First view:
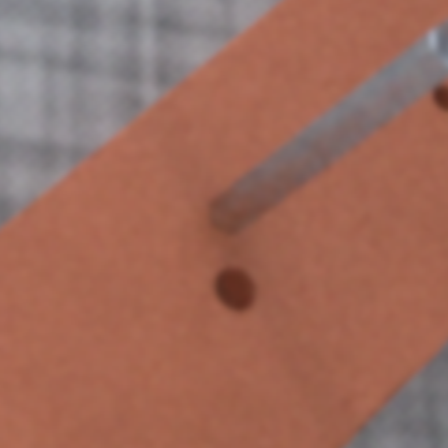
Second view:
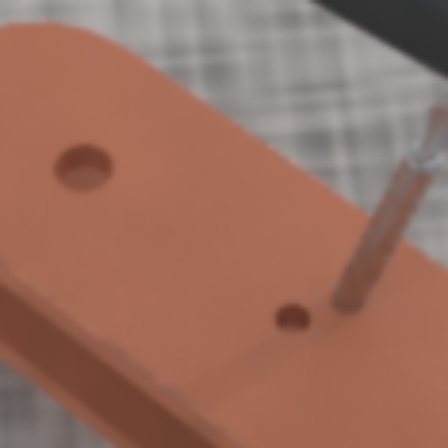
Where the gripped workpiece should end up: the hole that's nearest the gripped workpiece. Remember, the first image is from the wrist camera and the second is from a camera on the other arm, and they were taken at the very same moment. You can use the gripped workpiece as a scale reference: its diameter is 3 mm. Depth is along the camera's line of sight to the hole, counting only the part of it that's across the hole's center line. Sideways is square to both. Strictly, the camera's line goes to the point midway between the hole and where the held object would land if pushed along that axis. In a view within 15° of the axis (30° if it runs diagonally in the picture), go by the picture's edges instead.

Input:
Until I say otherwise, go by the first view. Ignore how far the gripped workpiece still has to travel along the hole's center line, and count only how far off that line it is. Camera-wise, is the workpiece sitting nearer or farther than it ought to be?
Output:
farther

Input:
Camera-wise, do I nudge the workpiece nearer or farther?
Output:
nearer

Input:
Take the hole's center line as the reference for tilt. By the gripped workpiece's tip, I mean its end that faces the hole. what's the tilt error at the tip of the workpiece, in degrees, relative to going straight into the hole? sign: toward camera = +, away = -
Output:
+12°

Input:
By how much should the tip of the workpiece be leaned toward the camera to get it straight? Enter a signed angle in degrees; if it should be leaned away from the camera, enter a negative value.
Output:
-12°

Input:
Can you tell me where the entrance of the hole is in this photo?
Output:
(235,289)

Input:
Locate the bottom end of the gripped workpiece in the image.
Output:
(223,217)

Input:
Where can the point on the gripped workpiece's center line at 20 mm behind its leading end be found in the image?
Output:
(395,87)

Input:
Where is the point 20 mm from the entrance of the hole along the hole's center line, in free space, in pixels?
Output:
(370,194)

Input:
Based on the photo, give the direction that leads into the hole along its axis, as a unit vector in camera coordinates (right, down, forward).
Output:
[-0.35, 0.50, 0.79]

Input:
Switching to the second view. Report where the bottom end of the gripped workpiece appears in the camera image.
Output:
(346,301)

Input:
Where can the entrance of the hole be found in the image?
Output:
(292,318)

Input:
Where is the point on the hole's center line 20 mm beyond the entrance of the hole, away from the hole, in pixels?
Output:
(307,175)

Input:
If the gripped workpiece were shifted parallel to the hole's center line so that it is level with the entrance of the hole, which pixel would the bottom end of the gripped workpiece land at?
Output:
(346,305)

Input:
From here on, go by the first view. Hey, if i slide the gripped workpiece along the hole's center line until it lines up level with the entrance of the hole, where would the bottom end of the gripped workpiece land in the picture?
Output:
(220,220)
